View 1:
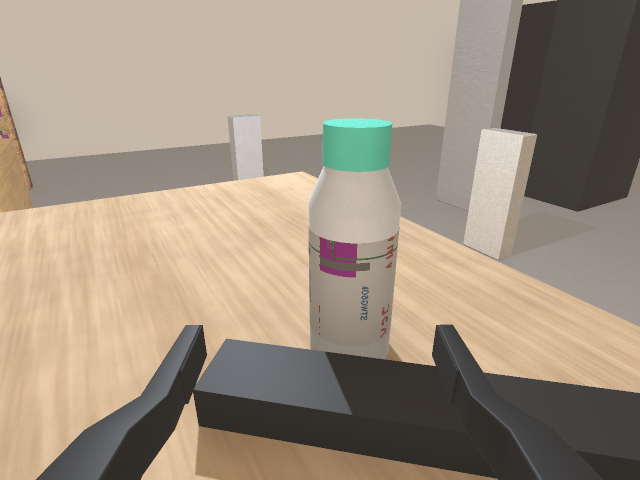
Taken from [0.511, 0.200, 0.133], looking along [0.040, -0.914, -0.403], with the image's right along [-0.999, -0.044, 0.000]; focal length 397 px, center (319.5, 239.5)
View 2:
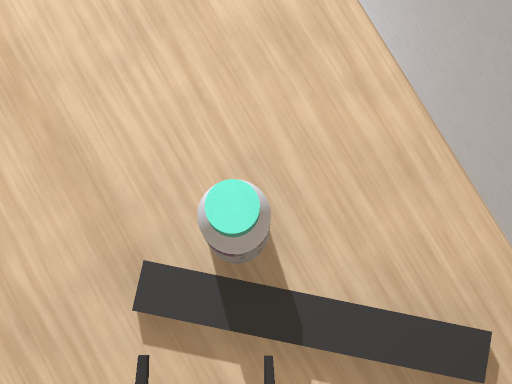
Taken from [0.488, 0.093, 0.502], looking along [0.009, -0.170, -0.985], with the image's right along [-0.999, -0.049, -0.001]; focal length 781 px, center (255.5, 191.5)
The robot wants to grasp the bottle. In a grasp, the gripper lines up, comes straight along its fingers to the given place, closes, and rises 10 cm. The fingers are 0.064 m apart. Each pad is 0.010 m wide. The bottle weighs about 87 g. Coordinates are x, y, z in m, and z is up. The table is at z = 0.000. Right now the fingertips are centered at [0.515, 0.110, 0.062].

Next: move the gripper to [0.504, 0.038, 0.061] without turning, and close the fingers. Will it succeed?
Yes

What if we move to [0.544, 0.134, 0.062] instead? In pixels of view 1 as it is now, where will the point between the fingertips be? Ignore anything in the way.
[186, 406]

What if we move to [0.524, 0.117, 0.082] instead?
[283, 292]

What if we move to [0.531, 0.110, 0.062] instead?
[264, 338]
